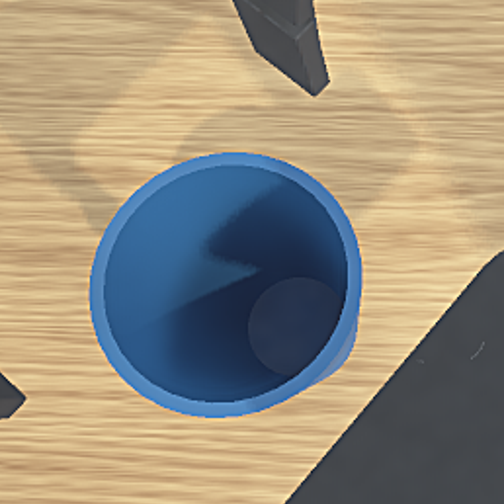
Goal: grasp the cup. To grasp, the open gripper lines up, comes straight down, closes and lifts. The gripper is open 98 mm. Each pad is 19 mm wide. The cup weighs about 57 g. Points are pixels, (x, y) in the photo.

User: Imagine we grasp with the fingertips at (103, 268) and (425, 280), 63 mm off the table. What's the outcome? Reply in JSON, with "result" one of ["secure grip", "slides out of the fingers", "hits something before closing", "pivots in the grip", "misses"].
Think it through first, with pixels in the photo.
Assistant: Way in: clear.
The fingers overlap it by 34 mm from their tips.
Width at the pads: 63 mm
Once gripped, the pads press on it about 5° from head-on.
Weight: about 57 g
Center of mass: (273, 309), 9 mm horizontally from the middle of where it's gripped
The pads can hold that.
Answer: {"result": "secure grip"}
